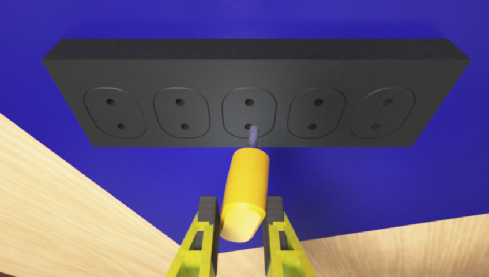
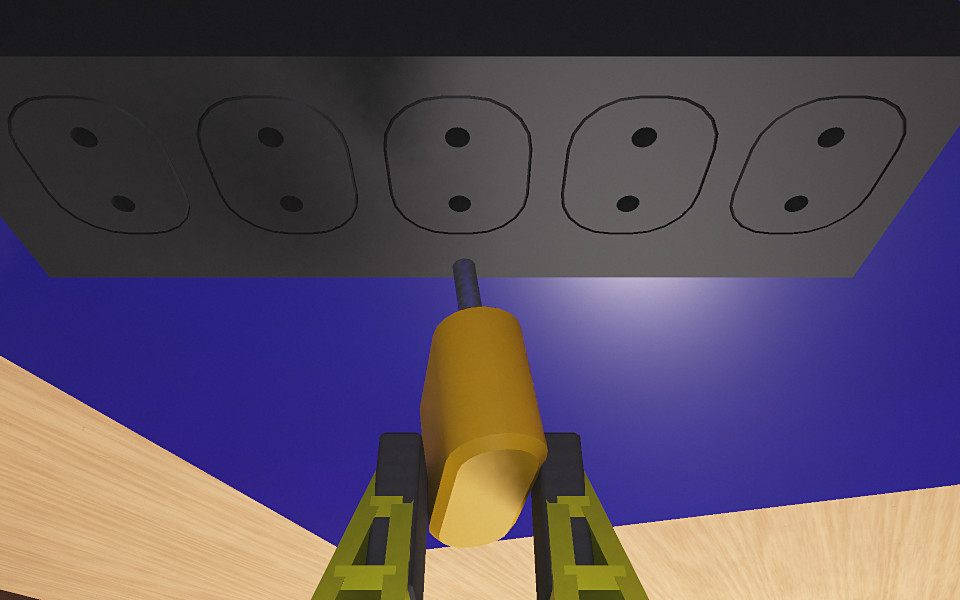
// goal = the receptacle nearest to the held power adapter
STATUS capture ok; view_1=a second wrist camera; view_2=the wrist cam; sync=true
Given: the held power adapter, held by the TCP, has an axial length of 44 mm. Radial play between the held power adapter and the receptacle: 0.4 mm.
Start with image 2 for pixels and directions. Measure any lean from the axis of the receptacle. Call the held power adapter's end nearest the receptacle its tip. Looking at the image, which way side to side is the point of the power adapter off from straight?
Left
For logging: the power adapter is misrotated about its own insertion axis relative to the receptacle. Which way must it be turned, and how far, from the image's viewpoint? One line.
counterclockwise 9.9 degrees
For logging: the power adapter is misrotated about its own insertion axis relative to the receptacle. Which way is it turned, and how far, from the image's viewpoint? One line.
clockwise 9.9 degrees
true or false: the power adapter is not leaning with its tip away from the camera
false
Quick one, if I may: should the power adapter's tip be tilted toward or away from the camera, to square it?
Toward
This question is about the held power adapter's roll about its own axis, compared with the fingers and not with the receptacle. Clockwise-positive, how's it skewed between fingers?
+9.6°
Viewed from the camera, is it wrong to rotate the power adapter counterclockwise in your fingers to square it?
No
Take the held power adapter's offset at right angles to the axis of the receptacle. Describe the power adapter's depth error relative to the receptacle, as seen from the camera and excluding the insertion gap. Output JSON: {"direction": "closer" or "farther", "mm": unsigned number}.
{"direction": "farther", "mm": 8}
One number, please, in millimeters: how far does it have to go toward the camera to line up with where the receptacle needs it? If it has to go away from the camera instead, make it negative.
+8 mm
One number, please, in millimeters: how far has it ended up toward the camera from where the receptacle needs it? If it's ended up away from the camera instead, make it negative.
-8 mm
